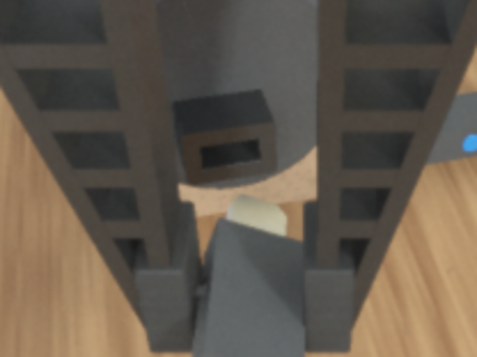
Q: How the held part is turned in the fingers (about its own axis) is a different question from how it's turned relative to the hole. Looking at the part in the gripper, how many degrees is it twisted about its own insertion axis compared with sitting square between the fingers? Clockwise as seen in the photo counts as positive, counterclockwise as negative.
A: 21°
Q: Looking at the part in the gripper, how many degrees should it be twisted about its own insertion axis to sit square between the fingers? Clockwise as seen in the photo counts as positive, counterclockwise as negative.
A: -21°
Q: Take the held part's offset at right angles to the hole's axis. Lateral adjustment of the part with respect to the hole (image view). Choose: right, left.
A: Left
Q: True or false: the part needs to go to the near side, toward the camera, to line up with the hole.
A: False
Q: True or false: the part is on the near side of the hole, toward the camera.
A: True
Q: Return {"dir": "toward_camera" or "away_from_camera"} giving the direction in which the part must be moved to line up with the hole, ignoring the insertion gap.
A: {"dir": "away_from_camera"}
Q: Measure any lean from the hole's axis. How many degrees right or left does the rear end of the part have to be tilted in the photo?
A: 14° right.
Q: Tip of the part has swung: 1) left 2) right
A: 2
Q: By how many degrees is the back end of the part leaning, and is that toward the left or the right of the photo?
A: 14°, toward the left.
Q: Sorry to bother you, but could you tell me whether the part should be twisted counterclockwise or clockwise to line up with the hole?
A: Counterclockwise
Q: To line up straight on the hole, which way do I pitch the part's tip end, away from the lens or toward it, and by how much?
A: Toward the lens, 3°
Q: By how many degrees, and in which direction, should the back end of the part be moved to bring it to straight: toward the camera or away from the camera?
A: 3°, away from the camera
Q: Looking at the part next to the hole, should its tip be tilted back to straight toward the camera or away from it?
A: Its tip should be tilted back toward the camera.
